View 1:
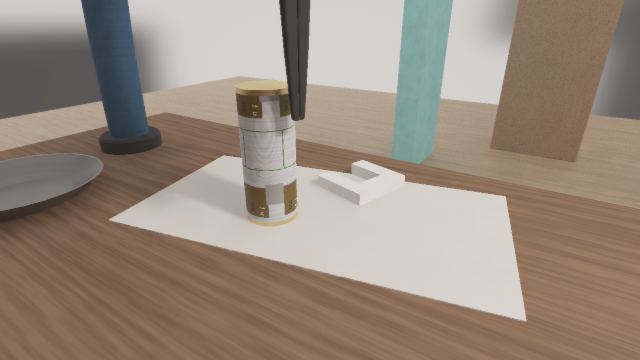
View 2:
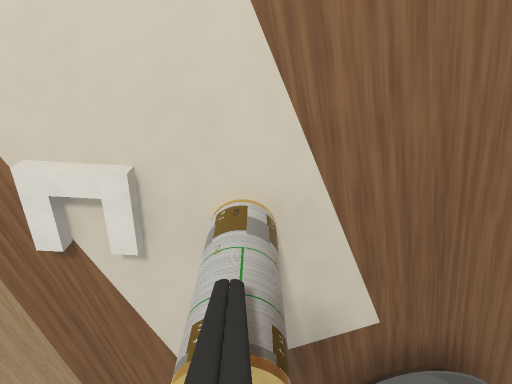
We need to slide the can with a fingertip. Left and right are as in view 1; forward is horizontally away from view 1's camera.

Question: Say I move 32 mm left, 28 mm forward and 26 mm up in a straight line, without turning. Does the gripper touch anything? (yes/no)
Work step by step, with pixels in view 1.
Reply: Path of the gripper's tip: (298, 119) to (263, 83)
Height above the table: 110 mm to 136 mm
After 19 mm, a finger hits the can at (284, 88).
Answer: yes
